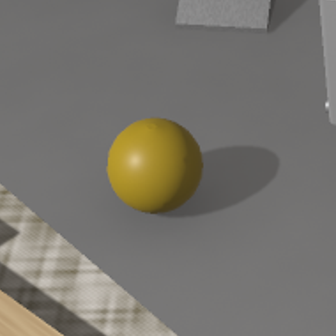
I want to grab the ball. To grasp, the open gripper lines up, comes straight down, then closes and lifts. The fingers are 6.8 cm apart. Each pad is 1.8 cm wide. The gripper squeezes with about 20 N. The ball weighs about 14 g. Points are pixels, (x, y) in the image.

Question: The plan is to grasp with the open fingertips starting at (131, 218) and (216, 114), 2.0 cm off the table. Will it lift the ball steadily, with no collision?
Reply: Yes.
